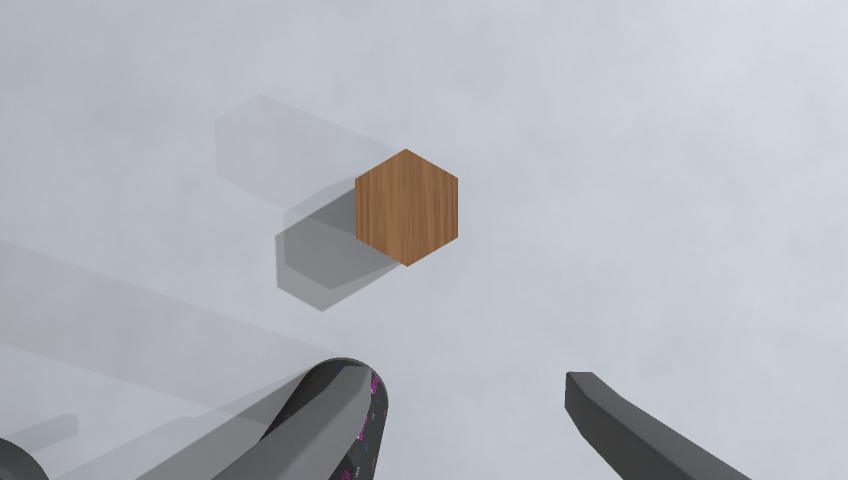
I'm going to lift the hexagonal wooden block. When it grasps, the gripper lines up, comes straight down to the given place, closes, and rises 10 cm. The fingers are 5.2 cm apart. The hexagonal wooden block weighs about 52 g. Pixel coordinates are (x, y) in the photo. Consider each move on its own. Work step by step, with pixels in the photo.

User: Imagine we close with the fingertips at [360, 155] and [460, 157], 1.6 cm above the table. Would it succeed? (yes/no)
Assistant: Way in: clear.
The fingers overlap it by 2.6 cm from their tips.
They meet a corner or a slope.
That's too steep for friction to hold.
Answer: no

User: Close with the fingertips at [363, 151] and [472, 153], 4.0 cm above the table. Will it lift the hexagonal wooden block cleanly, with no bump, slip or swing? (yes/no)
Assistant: Way in: clear.
The fingers overlap it by 0.2 cm from their tips.
They meet a corner or a slope.
That's too steep for friction to hold.
Answer: no
